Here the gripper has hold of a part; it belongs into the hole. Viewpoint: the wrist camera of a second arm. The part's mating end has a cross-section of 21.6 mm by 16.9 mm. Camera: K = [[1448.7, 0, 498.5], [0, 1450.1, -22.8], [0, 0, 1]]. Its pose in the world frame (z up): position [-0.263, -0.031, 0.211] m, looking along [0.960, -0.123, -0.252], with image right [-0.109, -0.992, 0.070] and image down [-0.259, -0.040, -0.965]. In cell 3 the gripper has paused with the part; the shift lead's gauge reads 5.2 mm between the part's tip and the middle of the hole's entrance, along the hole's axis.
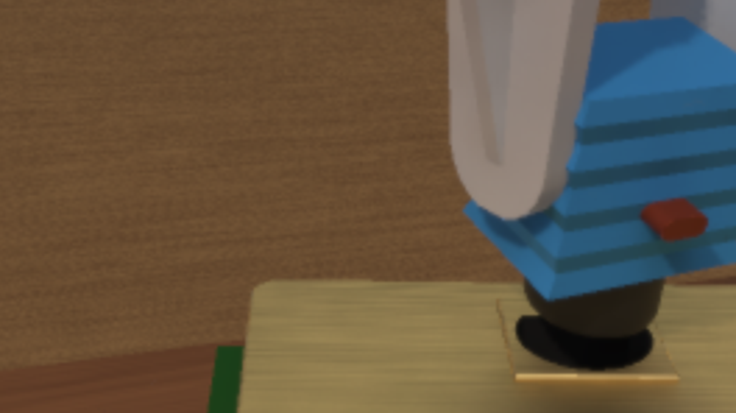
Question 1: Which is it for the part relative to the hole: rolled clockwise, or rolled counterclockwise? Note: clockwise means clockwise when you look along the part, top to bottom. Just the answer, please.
Counterclockwise

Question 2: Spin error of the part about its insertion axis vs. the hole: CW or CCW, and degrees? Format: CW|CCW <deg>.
CCW 25

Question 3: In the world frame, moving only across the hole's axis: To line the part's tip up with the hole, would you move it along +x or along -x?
-x

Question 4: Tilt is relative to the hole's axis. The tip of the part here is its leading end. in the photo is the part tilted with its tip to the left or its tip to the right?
left

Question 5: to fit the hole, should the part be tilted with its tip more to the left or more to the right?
right

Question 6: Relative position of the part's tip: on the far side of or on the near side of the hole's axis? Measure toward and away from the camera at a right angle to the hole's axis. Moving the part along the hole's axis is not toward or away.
Far side

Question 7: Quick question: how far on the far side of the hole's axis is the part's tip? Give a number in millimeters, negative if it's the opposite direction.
1.9

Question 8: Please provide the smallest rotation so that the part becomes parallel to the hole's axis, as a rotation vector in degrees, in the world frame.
[-4, 6, 0]

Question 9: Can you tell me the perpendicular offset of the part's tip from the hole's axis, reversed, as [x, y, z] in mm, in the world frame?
[-1.7, 0.7, 0.0]

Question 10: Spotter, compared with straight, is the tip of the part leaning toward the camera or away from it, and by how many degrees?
Away from the camera, 5°

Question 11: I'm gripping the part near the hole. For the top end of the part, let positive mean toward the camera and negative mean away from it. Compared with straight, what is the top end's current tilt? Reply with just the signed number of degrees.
5
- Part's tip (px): (589, 299)
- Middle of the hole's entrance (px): (584, 334)
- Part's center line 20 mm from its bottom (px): (612, 187)
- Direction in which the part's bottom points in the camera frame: [-0.16, 0.93, 0.35]
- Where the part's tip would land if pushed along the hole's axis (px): (586, 329)
